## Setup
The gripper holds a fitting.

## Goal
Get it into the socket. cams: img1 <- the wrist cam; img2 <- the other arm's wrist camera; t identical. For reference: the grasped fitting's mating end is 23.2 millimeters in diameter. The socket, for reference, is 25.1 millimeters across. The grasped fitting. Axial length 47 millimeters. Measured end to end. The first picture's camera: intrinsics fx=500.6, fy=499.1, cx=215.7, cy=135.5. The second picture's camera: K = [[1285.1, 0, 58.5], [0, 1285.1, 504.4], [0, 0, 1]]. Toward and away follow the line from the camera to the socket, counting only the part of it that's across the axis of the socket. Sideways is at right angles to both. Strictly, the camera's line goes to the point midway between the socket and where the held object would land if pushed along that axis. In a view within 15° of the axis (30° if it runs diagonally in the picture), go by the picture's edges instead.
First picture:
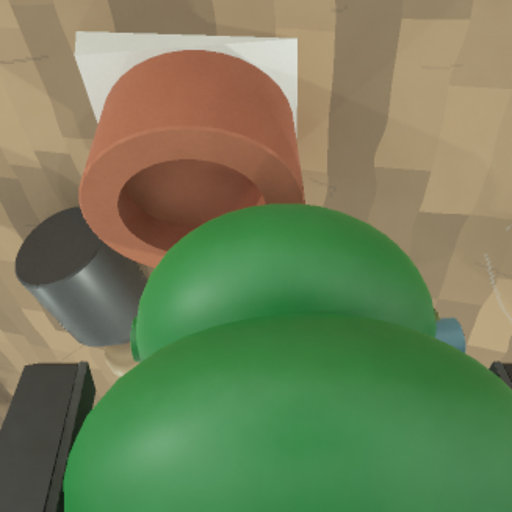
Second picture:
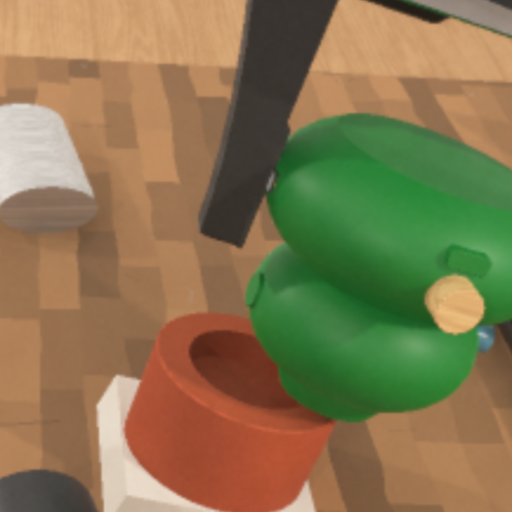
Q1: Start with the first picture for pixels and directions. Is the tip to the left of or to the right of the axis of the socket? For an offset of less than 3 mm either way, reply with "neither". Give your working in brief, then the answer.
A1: Tip at (272, 244), socket at (191, 211)
Gap along the axis ≈ 2.4 mm
Pushed straight in, it lands at (271, 233)
Its miss has a component of 79.4 px to the right
Scale that way ≈ 5.79 px/mm
Offset = 79.4 / 5.79 = 13.7 mm
=> Right
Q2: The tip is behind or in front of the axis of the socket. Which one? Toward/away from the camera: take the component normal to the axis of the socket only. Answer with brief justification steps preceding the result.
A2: The first picture: tip at (272, 244), socket at (191, 211)
The second picture: tip at (326, 393), socket at (251, 368)
Let g be the gap along the axis, d the offset away from the first picture's camera, and s the offset to the right in the first picture
s ≈ 13.7 mm
In the first picture it looks 4.6 mm out along the axis: 0.77 g + 0.63 d - 0.07 s = 4.6
In the second picture it looks 1.2 mm out along the axis: 0.87 g - 0.48 d + 0.14 s = 1.2
Solving: g = 2.4 mm, d = 5.9 mm
=> Behind
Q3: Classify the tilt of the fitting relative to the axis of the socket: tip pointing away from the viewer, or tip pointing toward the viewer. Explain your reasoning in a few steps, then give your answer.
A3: If it were straight, the fitting would be seen about 54° from end-on
It's seen about 49° from end-on
Its rear end leans 54 - 49 = 5° toward the viewer, so its tip points away from the viewer
=> Away
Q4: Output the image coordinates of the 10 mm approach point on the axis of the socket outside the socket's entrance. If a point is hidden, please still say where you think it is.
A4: (188, 262)
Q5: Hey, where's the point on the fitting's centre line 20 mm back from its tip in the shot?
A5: (285, 354)
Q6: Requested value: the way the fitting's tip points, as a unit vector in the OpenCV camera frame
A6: [0.00, -0.60, 0.80]
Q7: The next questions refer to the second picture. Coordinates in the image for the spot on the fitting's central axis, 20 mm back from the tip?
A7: (371, 301)
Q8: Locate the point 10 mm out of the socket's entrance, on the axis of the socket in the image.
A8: (270, 325)
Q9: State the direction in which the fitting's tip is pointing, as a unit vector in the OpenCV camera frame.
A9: [-0.29, 0.78, 0.55]
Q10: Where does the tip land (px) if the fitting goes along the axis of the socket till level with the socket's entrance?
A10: (321, 403)
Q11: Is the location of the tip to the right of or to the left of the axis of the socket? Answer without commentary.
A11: Right
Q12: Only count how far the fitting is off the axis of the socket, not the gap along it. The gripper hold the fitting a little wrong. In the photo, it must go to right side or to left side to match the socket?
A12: Left side
